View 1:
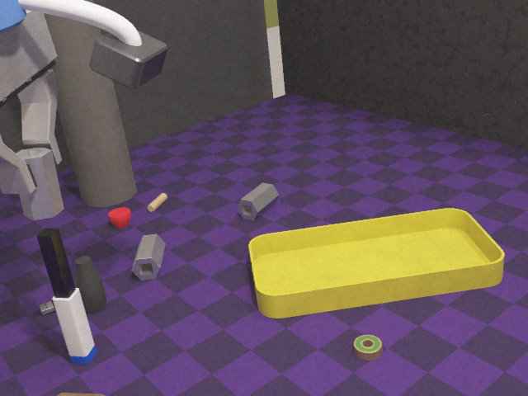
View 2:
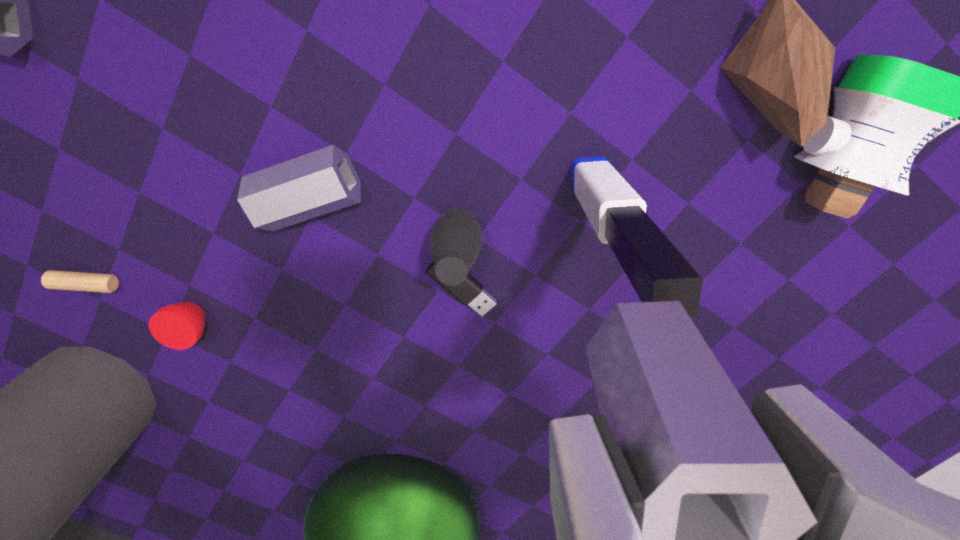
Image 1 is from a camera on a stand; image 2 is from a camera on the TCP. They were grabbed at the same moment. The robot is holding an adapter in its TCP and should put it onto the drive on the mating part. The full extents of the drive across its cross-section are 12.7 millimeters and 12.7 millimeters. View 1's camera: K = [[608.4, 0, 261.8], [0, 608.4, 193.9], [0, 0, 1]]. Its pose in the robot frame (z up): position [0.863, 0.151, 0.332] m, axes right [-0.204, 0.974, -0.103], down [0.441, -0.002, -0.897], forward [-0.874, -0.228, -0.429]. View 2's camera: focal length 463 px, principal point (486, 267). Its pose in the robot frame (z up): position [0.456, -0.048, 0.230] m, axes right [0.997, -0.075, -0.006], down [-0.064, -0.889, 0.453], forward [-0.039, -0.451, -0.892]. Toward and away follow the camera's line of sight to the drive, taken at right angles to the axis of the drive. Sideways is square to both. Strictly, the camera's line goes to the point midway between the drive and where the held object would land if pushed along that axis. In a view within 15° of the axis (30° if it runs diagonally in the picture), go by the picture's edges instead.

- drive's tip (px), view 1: (47, 232)
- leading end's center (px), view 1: (44, 212)
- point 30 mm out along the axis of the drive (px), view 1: (37, 197)
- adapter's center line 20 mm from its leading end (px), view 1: (39, 188)
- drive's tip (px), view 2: (676, 299)
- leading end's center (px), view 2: (643, 345)
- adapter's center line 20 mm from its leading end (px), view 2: (666, 398)
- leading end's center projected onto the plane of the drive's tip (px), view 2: (632, 321)
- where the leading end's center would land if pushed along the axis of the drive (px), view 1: (48, 225)

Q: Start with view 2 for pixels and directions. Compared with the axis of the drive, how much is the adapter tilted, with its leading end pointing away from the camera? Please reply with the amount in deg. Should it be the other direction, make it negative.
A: +3

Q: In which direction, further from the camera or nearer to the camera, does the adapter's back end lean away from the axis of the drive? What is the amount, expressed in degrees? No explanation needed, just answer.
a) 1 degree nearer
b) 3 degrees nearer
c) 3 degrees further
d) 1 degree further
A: b

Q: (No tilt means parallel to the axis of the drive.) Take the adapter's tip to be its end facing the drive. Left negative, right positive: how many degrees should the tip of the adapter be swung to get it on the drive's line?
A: -2°

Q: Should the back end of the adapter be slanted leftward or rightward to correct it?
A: It should be slanted rightward.

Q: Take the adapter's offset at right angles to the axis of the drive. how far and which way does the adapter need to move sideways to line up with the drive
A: 12.9 mm right

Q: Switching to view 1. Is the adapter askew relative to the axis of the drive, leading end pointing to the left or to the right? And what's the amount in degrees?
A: 3 degrees left

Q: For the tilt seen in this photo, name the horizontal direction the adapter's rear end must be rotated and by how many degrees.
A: Left, 3°

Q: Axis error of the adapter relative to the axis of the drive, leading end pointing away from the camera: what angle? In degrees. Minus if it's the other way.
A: -1

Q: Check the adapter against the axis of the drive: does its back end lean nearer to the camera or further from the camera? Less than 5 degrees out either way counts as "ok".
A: ok

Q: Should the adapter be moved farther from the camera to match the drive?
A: No
